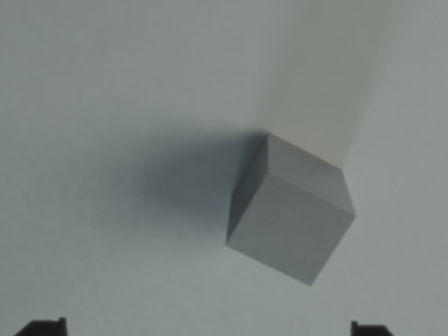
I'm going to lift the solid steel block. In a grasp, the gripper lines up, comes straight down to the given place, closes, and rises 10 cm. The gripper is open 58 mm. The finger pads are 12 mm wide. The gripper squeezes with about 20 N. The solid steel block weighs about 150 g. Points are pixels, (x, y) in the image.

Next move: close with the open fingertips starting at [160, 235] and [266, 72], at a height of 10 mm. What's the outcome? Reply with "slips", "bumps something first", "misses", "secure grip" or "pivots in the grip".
misses
